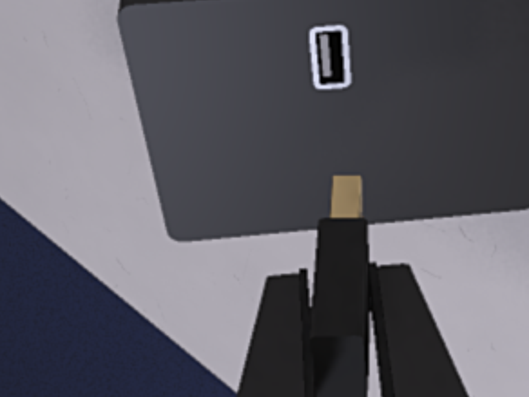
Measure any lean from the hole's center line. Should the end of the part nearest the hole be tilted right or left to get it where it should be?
left
